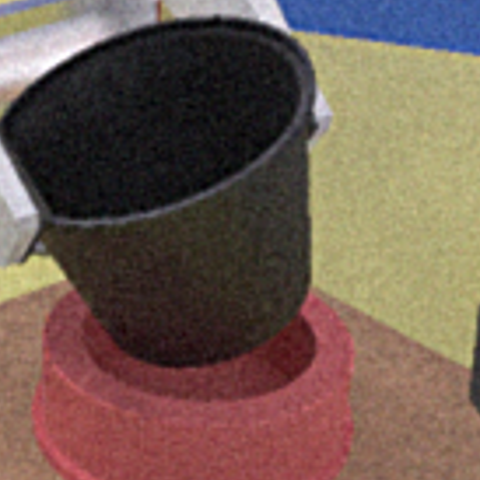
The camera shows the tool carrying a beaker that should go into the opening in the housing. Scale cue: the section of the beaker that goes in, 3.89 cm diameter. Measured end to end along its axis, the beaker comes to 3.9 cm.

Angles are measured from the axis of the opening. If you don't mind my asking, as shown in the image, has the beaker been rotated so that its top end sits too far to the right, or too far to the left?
Its top end sits 18° too far to the left.
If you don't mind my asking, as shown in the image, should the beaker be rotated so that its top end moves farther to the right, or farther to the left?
Its top end should move 18° farther to the right.
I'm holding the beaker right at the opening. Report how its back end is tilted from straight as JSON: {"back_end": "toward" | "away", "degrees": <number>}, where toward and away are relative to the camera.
{"back_end": "toward", "degrees": 14}
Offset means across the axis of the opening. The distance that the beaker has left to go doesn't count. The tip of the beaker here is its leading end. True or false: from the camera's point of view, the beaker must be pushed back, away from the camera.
False
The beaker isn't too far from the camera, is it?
Yes, it is.
